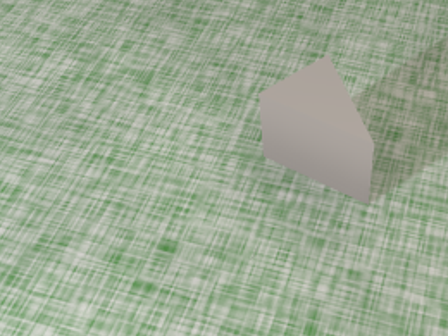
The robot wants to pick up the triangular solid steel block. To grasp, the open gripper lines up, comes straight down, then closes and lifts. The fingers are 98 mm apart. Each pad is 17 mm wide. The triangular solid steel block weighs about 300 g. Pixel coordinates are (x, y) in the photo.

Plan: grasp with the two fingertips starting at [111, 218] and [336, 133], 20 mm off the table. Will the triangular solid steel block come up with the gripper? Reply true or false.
false
